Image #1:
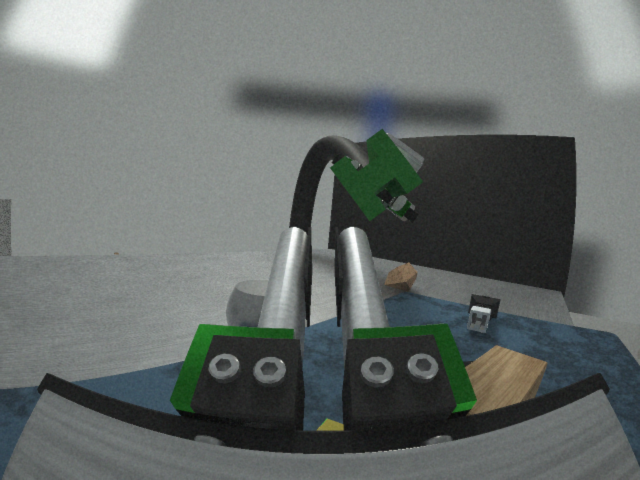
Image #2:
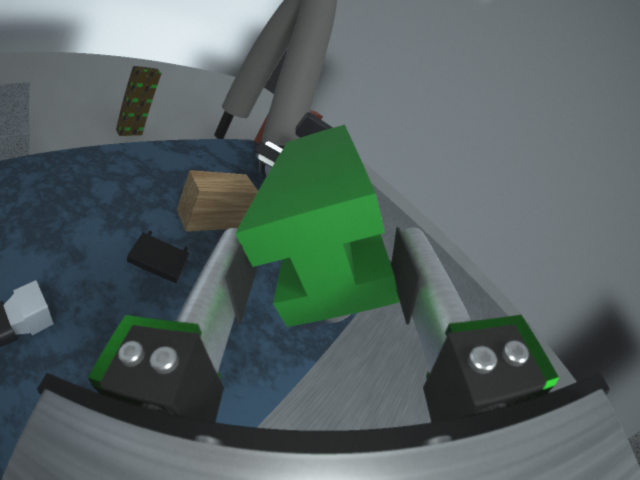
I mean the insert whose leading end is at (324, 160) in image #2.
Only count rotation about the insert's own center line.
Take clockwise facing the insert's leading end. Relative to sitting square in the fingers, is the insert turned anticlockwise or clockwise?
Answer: clockwise

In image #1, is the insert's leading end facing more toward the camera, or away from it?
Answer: toward

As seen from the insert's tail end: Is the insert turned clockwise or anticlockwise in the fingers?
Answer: anticlockwise
